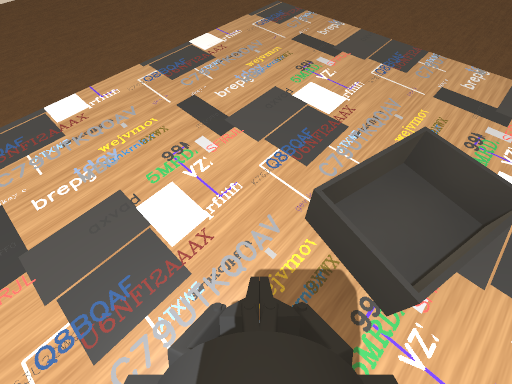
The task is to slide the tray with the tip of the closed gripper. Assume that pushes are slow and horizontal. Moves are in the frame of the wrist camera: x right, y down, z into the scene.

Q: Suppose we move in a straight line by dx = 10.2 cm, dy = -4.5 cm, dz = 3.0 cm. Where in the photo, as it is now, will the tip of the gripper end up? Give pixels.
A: [401, 208]

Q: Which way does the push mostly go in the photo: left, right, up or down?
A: right

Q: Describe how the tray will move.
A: It slides along with almost no turn.
